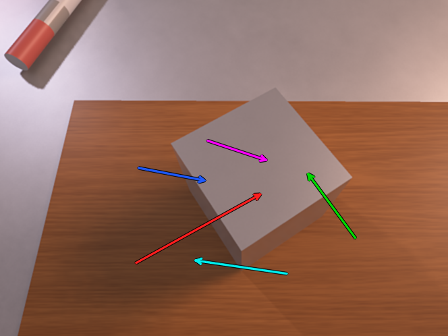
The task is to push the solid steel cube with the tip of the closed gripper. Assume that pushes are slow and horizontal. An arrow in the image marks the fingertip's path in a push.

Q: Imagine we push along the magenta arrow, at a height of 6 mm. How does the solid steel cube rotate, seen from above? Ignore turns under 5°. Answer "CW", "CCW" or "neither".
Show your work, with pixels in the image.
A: The push goes from (207, 140) to (265, 160).
In the image, it goes mostly right.
The center of mass is at (257, 185). Projected to the push's height, it's at (255, 200).
The push's line passes above the center of mass.
Pushing right, above the center of mass, turns it clockwise.
Answer: CW
